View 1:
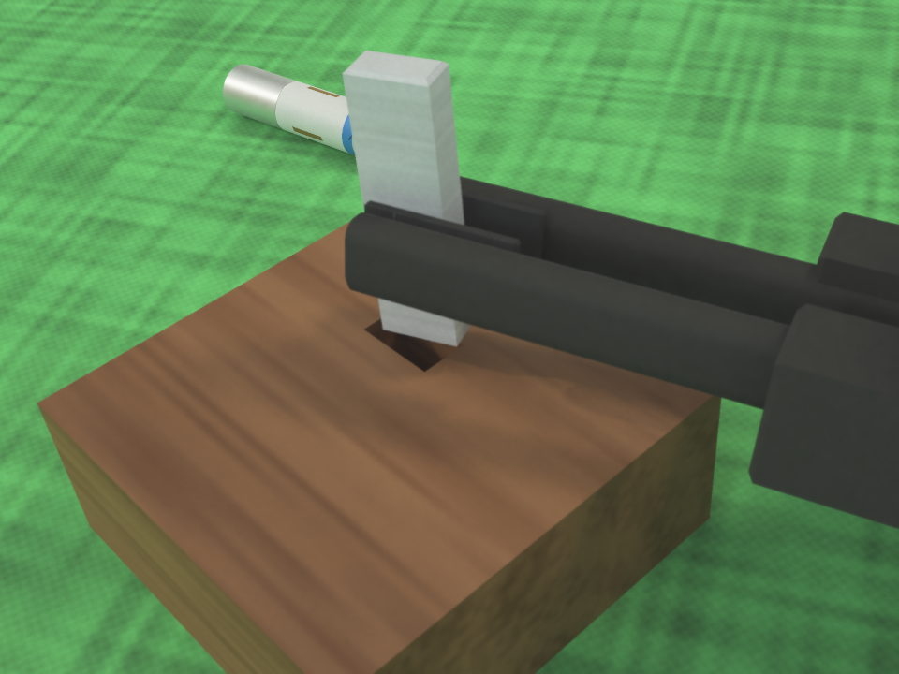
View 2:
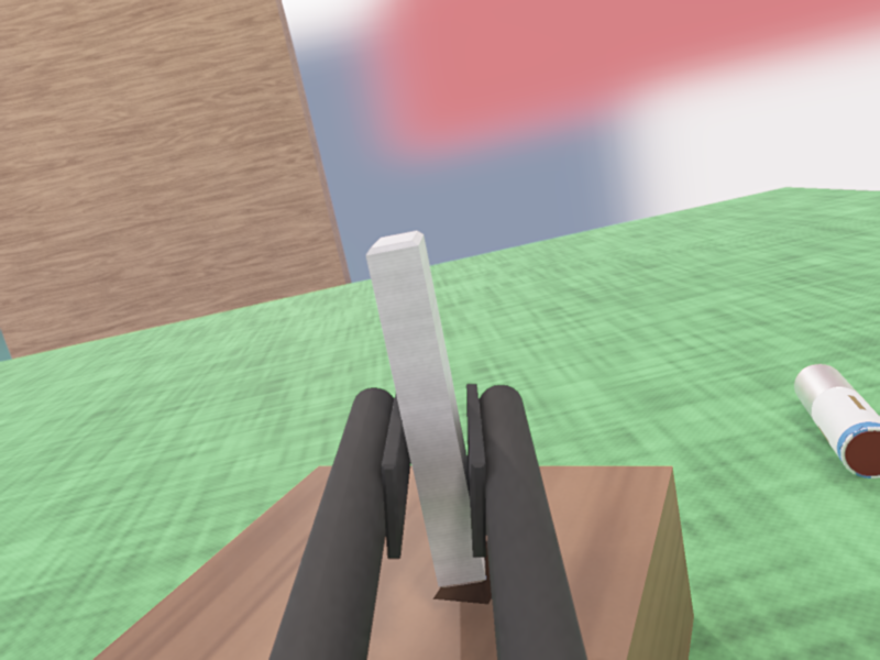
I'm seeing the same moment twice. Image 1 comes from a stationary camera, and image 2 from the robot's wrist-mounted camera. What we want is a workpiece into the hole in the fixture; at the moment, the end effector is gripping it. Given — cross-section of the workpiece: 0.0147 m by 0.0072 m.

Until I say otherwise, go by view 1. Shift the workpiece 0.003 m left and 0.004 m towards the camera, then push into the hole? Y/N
No. That move goes the wrong way. Roll the workpiece 23° clockwise, as seen from its upper end. Move the workpiece 0.003 m left and 0.004 m away from the camera. Then slide it straight in.
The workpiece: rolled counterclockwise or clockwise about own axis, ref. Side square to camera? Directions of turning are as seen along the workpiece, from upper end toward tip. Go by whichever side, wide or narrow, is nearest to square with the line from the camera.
clockwise
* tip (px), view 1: (428, 328)
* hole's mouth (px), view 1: (413, 337)
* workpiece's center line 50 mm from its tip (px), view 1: (397, 80)
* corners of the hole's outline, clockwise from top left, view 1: (363, 329), (402, 304), (464, 345), (424, 372)
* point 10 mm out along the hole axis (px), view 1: (407, 295)
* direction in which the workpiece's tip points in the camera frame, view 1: [0.09, 0.76, 0.65]
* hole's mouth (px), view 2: (479, 569)
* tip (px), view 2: (462, 560)
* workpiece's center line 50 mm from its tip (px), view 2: (399, 257)
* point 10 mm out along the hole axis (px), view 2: (467, 517)
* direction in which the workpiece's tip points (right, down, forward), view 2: [0.19, 0.96, 0.22]
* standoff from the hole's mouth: 0.005 m
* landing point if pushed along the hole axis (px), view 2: (468, 587)
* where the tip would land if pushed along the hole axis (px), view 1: (431, 349)
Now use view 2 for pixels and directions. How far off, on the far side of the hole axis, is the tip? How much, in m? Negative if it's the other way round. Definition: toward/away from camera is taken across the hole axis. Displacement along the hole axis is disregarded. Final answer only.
-0.004
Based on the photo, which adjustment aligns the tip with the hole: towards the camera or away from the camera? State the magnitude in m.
away, 0.004 m
